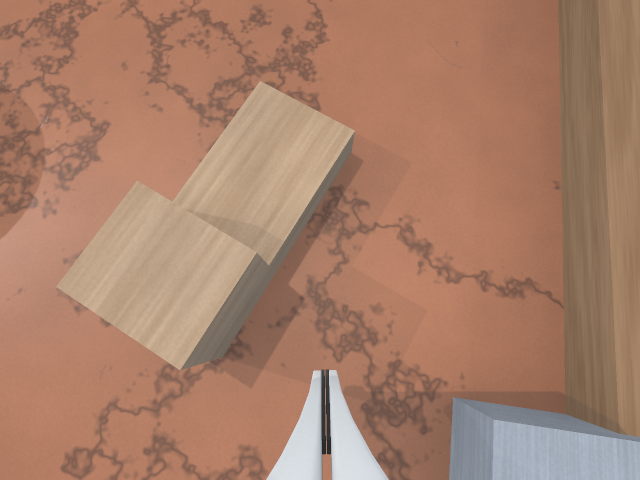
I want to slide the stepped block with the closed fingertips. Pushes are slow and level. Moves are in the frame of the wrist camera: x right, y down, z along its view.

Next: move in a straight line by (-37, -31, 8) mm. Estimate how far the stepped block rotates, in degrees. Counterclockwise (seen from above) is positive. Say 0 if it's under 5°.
-17
